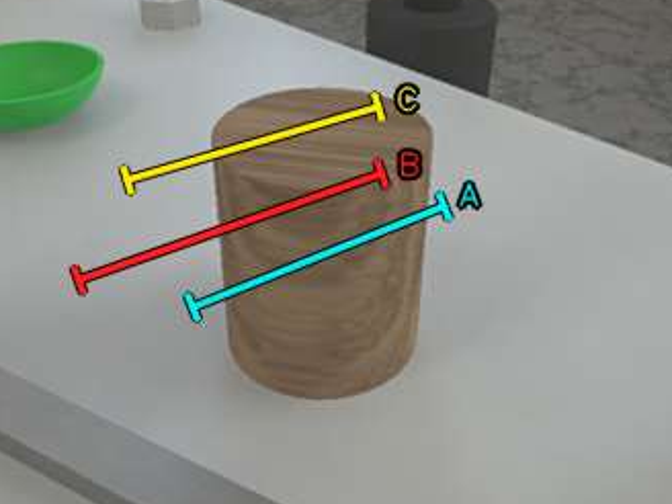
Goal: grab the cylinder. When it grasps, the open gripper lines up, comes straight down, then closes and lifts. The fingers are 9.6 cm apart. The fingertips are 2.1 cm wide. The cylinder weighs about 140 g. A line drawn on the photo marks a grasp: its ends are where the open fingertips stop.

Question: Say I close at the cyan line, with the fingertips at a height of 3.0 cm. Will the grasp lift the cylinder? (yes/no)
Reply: yes
